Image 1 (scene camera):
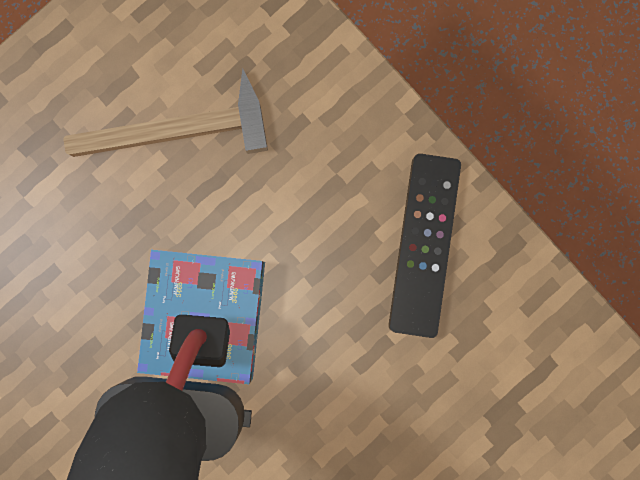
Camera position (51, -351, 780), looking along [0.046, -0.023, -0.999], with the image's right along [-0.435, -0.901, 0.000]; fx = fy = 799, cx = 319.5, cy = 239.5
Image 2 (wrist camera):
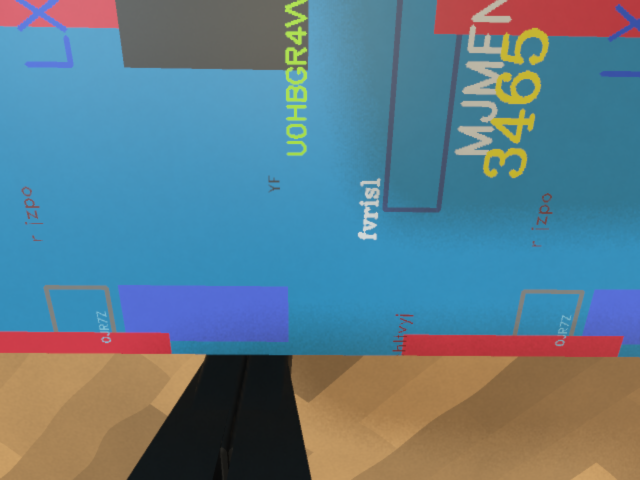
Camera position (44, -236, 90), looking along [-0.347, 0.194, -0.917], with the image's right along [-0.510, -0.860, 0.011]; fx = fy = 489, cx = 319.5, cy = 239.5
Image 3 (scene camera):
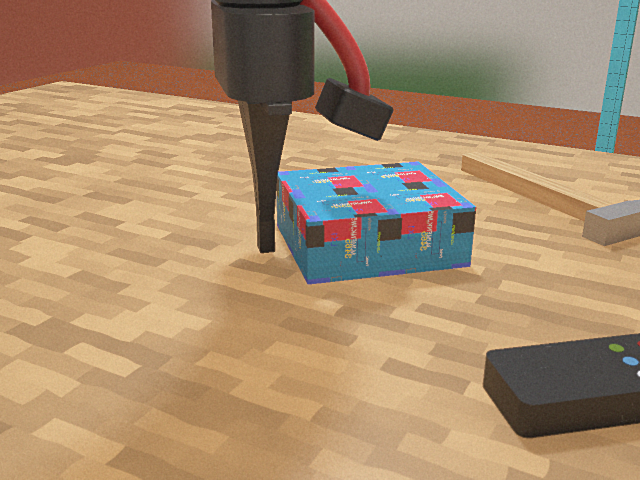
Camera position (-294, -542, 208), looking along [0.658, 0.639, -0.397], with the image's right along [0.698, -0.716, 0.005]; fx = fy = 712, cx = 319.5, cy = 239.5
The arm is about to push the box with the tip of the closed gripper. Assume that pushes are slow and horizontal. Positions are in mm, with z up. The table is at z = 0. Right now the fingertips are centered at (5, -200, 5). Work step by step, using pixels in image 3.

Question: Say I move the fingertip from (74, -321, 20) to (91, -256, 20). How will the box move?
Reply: Center of mass: (368, 217)
Path: (471, 251) to (406, 218)
Looking along the push, its line passes 25 mm right of the center of mass.
Pushing on the right turns it counterclockwise.
Answer: It slides, and turns counterclockwise by about 20° (seen from above).
